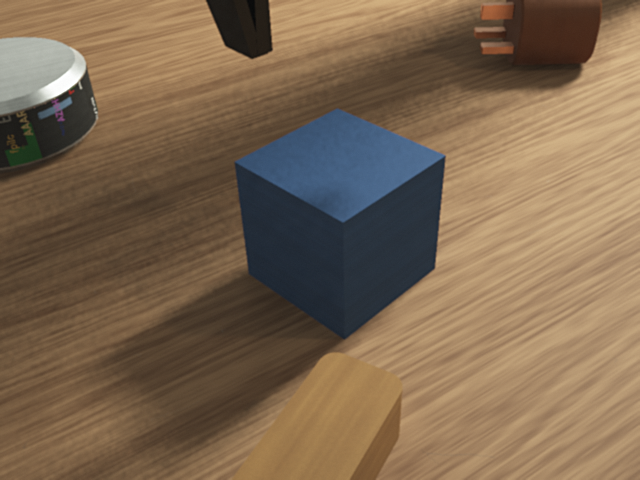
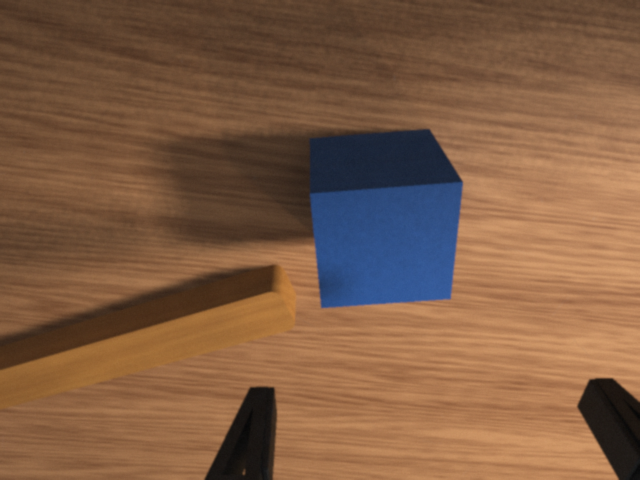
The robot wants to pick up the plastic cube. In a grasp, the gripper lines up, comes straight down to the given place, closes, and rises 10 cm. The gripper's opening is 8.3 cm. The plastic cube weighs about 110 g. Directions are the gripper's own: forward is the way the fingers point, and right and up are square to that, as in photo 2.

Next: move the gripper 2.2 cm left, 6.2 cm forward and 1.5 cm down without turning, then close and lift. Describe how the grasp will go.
A finger hits the plastic cube on the way in.

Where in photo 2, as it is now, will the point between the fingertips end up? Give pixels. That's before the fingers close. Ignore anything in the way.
(335, 293)
